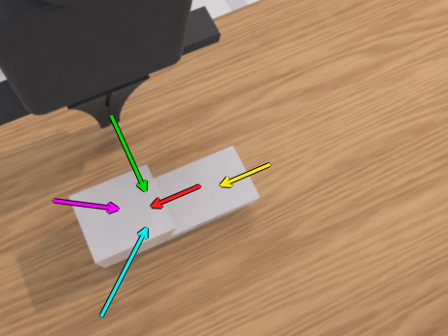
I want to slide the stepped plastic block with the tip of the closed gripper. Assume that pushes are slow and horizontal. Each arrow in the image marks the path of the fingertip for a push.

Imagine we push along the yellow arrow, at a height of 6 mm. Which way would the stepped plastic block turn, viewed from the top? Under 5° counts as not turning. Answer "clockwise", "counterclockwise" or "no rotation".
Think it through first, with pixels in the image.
The push goes from (269, 164) to (221, 185).
In the image, it goes mostly left.
The center of mass is at (151, 211). Projected to the push's height, it's at (150, 215).
The push's line passes through the center of mass.
Pushing left, through the center of mass, slides it with almost no turn.
Answer: no rotation
